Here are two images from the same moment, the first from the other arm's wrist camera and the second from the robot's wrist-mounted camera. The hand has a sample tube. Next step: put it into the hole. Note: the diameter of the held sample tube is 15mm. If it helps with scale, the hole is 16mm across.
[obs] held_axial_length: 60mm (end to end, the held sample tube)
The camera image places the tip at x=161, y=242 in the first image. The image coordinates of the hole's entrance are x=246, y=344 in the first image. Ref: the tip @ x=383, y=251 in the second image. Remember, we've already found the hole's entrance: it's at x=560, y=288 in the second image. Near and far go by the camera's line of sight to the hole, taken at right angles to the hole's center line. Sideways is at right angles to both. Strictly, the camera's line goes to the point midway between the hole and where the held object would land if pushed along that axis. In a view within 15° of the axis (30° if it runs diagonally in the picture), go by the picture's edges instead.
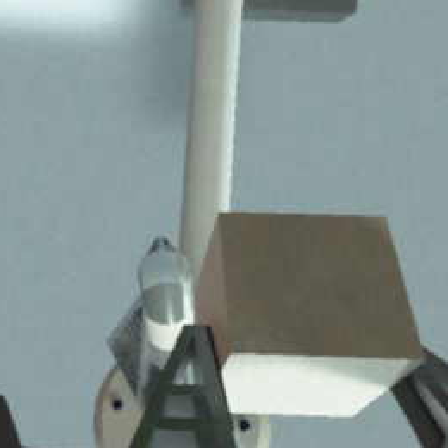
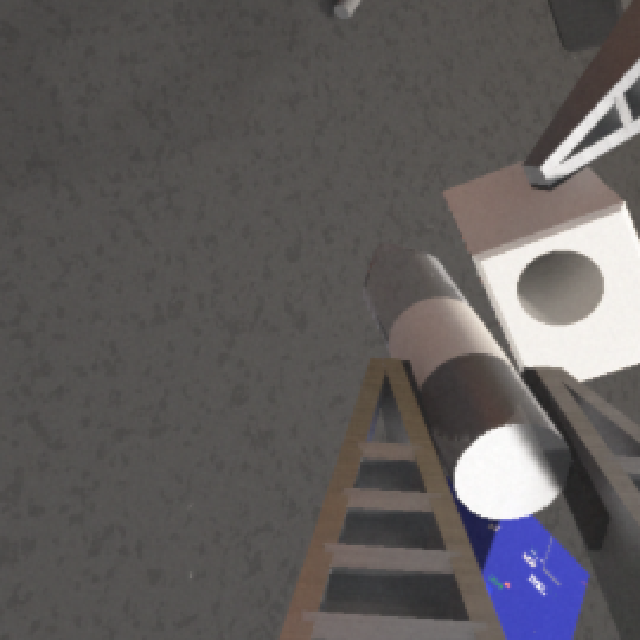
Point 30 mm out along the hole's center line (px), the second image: x=615, y=374
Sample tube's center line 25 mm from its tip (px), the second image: x=425, y=321
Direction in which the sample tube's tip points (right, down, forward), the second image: [-0.05, -0.34, 0.94]
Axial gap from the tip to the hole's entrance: 0.5 mm
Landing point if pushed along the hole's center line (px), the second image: x=383, y=250
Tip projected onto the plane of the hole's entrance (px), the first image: x=161, y=241

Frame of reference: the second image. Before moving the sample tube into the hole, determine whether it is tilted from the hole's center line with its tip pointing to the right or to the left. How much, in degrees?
8.1 degrees left

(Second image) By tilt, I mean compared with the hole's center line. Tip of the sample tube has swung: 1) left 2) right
1

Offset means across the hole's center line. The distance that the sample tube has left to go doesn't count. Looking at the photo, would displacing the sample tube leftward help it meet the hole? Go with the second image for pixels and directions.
No

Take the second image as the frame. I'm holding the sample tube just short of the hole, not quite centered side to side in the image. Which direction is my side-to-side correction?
Rightward.

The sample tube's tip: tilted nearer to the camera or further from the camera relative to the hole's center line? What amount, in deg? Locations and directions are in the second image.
8.0 degrees nearer

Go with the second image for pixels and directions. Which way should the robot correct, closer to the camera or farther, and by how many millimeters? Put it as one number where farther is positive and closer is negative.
+20.0 mm

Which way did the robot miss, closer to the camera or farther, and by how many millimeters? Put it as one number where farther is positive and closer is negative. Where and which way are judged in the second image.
-20.0 mm
